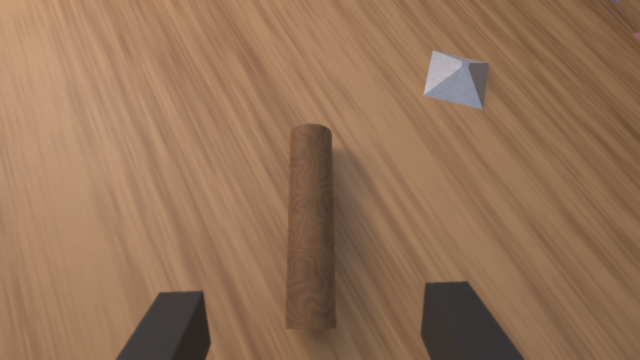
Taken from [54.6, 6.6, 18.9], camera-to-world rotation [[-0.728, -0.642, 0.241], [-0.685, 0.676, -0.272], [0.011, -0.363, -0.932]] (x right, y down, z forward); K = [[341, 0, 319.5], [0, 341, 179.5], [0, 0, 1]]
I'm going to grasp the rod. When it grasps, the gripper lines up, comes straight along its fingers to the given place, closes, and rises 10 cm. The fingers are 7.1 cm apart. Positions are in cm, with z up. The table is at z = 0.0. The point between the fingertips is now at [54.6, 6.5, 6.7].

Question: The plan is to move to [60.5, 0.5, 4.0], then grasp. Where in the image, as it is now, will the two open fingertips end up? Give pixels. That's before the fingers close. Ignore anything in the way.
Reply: [242, 131] and [385, 127]

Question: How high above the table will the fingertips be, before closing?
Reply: 4.0 cm

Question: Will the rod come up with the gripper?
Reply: No

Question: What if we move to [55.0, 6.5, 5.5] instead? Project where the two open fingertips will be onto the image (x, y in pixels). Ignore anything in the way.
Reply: [211, 307] and [403, 300]

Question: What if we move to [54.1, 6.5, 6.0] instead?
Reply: [223, 325] and [427, 318]

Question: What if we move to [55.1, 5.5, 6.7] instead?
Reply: [221, 281] and [427, 274]
